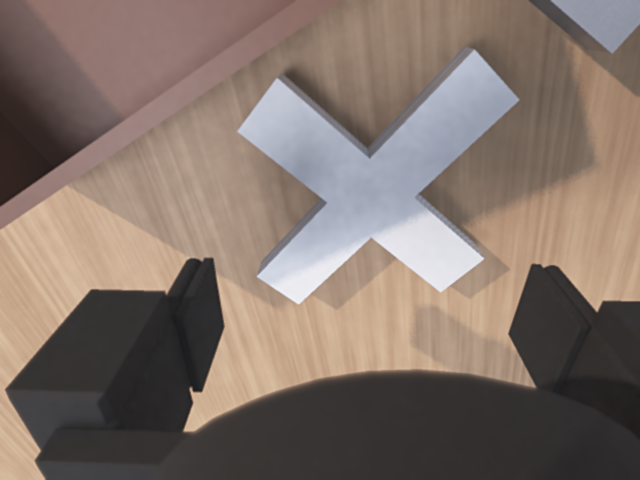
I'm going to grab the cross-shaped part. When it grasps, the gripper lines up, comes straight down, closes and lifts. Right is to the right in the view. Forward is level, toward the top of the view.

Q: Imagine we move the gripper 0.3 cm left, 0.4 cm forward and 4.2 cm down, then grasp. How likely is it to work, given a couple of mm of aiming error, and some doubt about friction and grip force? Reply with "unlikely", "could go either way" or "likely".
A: could go either way
